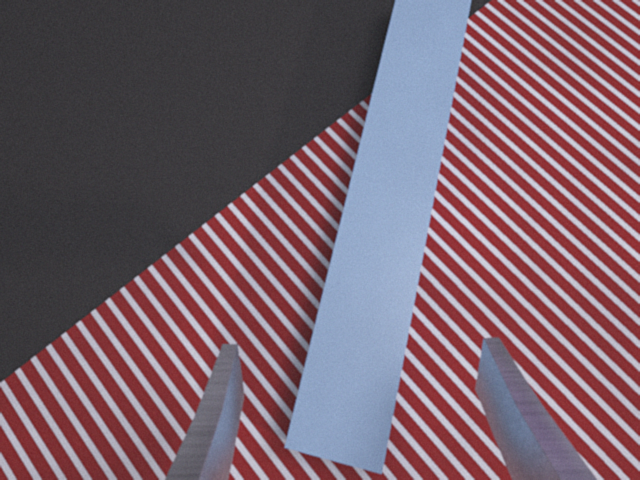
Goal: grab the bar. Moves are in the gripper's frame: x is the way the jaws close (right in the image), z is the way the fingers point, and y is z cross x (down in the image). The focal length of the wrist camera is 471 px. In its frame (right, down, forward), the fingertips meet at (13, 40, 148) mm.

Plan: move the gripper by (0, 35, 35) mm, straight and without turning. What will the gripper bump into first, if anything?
Nothing

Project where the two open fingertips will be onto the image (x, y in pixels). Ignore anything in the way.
(262, 374) and (442, 370)
